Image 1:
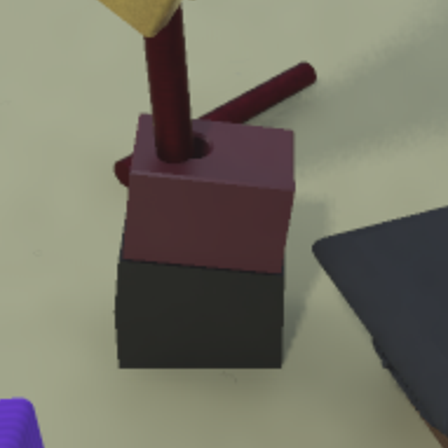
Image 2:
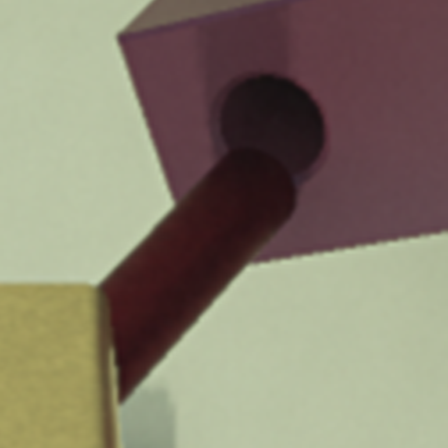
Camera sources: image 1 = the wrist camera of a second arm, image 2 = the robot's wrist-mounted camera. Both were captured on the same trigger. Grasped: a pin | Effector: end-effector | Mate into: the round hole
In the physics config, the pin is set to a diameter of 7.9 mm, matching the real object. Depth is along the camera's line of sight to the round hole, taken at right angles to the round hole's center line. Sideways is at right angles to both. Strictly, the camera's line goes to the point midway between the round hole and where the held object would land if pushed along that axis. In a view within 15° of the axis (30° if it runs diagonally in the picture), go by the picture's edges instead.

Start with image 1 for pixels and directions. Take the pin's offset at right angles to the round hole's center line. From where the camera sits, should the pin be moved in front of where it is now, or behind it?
behind
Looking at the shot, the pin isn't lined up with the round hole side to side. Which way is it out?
Left
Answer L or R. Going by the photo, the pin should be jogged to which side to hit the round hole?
R
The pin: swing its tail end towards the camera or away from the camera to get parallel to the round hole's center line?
away
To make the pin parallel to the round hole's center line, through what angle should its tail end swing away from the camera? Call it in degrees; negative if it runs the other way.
3
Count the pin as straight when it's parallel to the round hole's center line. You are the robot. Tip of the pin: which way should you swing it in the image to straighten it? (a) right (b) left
b
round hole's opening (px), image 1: [188, 144]
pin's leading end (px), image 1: [175, 152]
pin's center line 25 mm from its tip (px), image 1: [165, 50]
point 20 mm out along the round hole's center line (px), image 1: [197, 63]
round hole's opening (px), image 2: [269, 130]
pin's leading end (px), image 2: [255, 188]
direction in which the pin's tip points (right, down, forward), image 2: [0.52, -0.56, 0.65]
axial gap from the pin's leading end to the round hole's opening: 0.8 mm
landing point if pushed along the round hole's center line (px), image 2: [258, 184]
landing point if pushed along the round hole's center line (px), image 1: [175, 155]
